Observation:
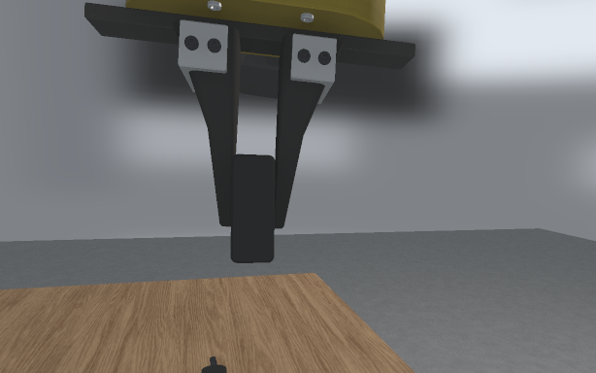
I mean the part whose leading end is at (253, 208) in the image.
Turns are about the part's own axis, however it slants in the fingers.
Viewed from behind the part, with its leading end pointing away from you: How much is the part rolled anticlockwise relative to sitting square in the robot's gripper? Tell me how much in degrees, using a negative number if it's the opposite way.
-2
